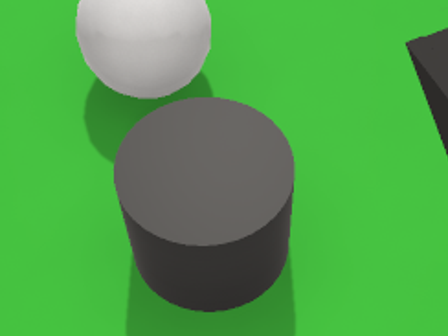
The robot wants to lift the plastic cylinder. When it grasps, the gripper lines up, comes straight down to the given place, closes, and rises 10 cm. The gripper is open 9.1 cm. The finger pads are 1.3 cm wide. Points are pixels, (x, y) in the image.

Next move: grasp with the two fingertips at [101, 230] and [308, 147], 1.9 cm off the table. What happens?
It's held firmly, and lifts cleanly.
